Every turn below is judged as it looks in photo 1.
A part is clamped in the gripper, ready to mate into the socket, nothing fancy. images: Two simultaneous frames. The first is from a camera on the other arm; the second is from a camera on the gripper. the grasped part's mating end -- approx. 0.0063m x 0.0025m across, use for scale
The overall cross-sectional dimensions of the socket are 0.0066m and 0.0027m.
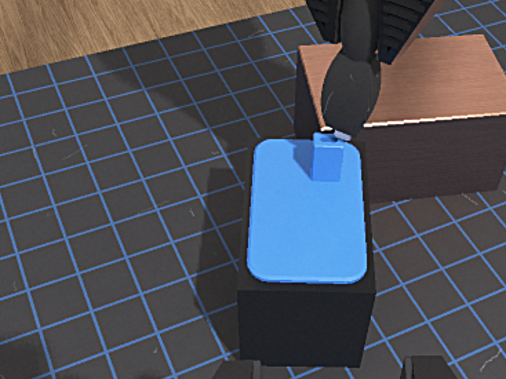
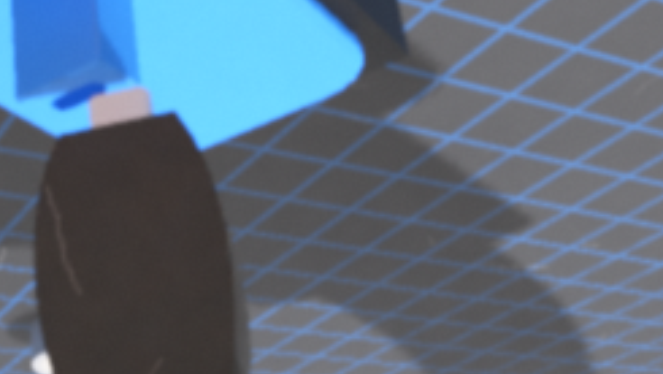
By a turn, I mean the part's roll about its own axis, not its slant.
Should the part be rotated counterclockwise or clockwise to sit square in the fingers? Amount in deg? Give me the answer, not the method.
9.8° clockwise
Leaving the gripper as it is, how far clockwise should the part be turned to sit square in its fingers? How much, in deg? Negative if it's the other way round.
9.8
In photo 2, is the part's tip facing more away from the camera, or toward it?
Away
